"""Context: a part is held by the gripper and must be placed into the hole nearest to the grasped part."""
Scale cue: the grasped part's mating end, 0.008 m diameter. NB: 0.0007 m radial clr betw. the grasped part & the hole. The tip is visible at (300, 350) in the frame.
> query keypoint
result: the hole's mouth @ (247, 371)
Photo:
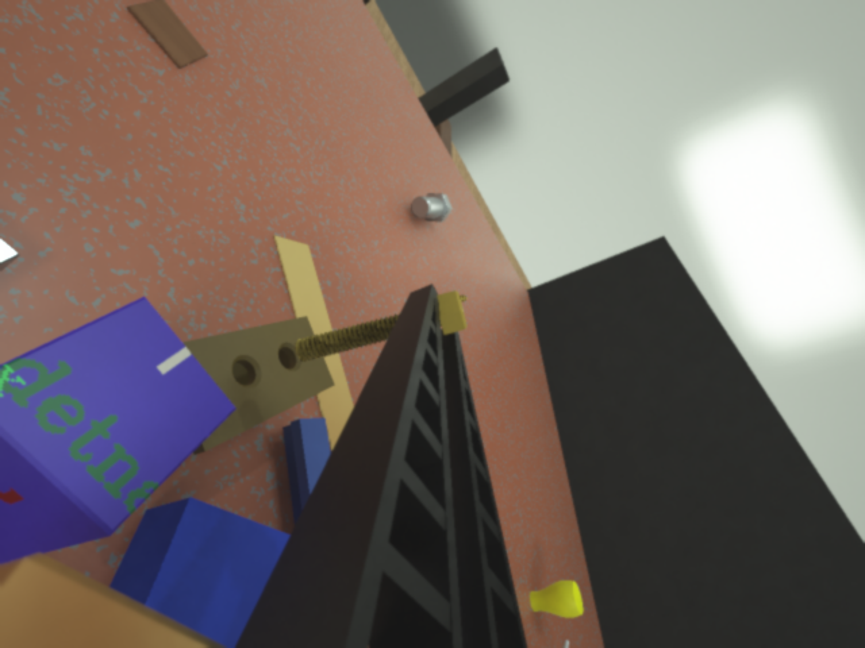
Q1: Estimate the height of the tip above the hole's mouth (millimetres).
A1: 22.6 mm
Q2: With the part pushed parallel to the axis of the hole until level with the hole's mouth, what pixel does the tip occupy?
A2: (253, 371)
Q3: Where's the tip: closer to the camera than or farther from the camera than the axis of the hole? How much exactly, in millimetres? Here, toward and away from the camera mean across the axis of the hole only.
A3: Farther, 2.4 mm
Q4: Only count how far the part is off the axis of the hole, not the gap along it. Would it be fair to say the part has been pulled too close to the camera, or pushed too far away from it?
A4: pushed
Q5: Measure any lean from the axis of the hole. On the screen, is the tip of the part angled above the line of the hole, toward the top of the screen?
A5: Yes
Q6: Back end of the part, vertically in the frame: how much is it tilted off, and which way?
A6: 8°, down
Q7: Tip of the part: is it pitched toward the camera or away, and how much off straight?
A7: Toward, 16°
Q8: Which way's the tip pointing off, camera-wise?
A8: Toward the camera.
